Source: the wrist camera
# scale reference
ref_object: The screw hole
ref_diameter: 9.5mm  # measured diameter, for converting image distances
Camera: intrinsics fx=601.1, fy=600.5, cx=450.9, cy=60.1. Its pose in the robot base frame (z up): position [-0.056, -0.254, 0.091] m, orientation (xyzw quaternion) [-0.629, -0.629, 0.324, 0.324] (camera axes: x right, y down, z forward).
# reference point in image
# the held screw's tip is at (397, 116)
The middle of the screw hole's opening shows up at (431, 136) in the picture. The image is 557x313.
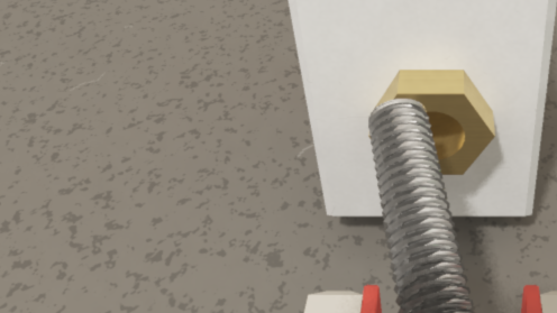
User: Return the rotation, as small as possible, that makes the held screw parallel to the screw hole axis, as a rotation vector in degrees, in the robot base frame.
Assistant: [0, -13, -13]
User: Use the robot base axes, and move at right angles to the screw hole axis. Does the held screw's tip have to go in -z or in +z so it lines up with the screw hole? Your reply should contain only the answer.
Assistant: -z
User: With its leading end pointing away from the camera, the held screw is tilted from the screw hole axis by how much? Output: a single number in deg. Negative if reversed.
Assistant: -12.3
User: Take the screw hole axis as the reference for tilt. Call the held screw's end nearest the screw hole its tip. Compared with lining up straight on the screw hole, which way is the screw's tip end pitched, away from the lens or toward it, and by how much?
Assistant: Toward the lens, 12.3°
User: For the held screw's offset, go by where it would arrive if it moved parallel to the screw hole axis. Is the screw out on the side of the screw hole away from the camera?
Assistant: No
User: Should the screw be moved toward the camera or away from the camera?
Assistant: away from the camera
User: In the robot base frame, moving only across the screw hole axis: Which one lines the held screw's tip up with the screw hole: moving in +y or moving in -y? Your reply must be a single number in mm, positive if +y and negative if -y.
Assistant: 4.3
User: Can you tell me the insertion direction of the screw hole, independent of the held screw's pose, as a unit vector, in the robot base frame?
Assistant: [-1.00, 0.00, 0.00]
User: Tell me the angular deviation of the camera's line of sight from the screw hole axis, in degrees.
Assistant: 42.7
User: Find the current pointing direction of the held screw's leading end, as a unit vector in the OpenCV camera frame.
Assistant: [-0.22, -0.74, 0.64]
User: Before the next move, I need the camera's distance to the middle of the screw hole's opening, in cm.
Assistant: 8.7 cm
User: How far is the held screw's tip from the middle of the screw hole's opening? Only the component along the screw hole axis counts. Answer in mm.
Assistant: 4.1 mm
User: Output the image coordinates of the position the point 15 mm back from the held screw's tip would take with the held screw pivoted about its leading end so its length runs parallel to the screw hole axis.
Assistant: (387, 204)
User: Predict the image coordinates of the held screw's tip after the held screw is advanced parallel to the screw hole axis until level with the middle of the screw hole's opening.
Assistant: (399, 96)
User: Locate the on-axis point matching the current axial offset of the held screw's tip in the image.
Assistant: (430, 156)
